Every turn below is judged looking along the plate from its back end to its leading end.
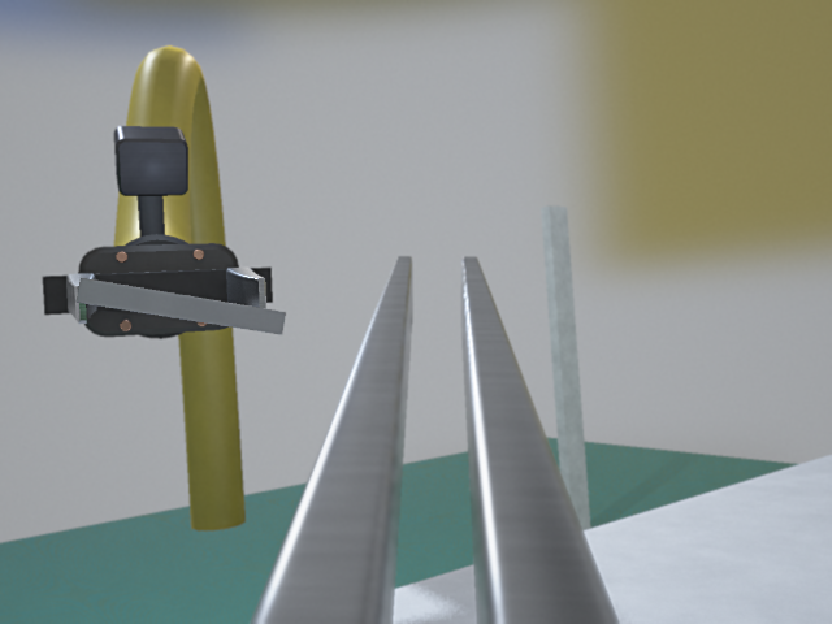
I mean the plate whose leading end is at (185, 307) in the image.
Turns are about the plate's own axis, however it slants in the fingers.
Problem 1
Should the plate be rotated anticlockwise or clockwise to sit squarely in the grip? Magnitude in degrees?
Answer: 12.9° clockwise
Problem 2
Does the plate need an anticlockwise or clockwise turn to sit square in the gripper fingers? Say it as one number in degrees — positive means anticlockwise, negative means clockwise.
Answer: -12.9
